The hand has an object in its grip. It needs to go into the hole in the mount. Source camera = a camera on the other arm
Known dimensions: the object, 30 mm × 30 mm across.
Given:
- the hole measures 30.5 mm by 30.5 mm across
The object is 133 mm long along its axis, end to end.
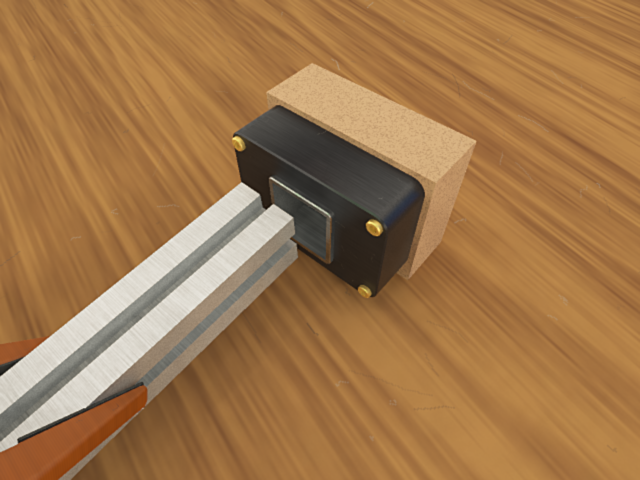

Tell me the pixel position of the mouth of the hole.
[299, 222]
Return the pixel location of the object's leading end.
[270, 221]
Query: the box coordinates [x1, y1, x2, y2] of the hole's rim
[272, 182, 326, 260]
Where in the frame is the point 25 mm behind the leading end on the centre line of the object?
[229, 257]
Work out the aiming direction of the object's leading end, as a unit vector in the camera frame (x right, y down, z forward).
[0.64, -0.64, 0.42]
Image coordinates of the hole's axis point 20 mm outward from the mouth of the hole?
[268, 250]
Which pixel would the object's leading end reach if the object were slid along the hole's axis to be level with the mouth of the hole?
[283, 210]
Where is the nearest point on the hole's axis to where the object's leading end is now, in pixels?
[287, 233]
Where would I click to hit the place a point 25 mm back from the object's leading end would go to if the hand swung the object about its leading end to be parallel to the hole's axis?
[229, 255]
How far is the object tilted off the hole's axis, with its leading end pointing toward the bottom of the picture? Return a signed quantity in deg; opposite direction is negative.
-2
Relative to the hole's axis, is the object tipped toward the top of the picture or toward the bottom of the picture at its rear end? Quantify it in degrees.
2 degrees down
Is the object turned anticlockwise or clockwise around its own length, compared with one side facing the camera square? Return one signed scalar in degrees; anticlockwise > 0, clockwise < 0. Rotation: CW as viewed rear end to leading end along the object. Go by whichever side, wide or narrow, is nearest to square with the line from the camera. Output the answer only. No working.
31
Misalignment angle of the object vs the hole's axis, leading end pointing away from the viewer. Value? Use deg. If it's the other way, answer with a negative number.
-3
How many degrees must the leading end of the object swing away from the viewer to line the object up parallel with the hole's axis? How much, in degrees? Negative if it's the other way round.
3
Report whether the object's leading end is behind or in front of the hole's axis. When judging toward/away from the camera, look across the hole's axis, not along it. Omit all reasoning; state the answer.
Behind
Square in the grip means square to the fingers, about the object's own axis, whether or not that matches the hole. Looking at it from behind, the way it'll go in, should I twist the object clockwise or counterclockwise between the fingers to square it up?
counterclockwise
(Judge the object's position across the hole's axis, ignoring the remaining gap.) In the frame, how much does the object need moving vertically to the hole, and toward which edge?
8.9 mm, toward the bottom edge
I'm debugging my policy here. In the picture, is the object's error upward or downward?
Upward
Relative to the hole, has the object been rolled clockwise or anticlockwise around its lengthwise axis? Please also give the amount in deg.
1 degree clockwise
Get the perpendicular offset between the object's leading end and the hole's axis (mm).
10.0
